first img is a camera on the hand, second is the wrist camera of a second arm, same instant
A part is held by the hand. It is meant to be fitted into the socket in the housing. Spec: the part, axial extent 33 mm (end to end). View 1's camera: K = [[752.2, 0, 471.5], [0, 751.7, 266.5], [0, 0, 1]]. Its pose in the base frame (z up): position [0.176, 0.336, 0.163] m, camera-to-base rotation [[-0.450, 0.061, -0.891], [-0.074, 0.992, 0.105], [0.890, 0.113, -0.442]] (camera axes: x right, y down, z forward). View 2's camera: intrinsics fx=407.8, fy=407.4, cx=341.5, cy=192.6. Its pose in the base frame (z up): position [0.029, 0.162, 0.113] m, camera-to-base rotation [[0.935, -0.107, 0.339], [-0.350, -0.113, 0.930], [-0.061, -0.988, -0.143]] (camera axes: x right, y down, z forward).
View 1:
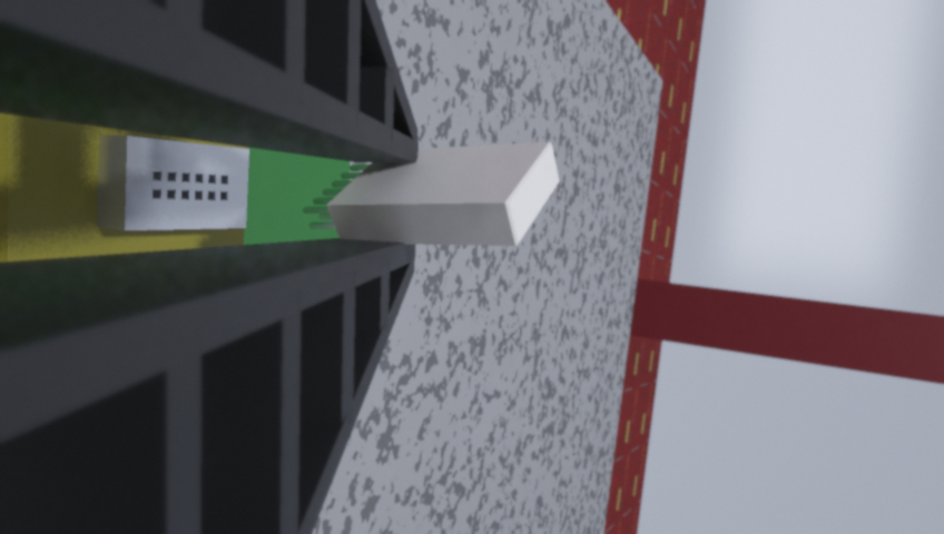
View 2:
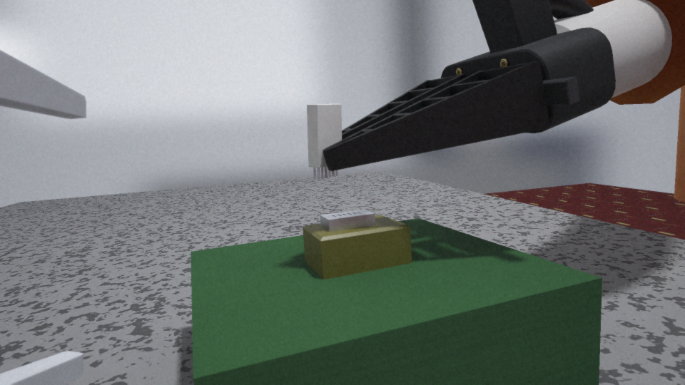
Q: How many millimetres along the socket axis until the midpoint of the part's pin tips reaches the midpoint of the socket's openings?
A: 18.4 mm
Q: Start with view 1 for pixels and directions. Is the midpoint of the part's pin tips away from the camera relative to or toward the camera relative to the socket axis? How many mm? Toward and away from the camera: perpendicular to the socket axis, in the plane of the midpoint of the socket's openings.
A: away, 9.3 mm
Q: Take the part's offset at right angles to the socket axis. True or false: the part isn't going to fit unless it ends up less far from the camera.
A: True
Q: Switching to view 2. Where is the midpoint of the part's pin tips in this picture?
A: (326, 177)
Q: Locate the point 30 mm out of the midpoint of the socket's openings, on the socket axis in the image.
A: (343, 150)
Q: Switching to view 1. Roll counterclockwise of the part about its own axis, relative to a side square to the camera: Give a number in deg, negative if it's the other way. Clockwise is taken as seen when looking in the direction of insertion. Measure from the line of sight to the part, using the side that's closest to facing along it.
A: 29
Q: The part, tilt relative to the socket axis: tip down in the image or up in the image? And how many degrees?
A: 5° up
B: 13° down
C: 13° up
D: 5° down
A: D
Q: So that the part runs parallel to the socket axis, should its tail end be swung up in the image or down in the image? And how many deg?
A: down, 5°
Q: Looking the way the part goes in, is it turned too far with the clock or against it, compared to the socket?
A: Against it
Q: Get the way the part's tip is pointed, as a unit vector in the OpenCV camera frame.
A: [-0.88, -0.03, 0.47]
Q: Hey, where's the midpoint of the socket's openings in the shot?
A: (192, 186)
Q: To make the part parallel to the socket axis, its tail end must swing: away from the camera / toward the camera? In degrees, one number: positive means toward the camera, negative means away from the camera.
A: -1
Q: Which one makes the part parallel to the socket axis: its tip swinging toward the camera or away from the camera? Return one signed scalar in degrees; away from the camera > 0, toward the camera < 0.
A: -1
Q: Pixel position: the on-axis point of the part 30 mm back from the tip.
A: (516, 192)
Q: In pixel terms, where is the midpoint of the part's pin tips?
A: (331, 195)
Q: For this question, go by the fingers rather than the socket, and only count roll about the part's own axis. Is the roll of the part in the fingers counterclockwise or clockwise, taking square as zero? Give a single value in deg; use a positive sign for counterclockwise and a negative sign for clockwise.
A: 31
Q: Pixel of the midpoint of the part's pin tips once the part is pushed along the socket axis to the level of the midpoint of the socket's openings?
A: (238, 187)
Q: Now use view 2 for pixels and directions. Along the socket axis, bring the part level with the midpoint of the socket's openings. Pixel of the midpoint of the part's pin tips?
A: (328, 216)
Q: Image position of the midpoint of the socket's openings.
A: (347, 214)
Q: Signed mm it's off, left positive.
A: 8.7 mm
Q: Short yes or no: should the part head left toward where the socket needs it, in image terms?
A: No
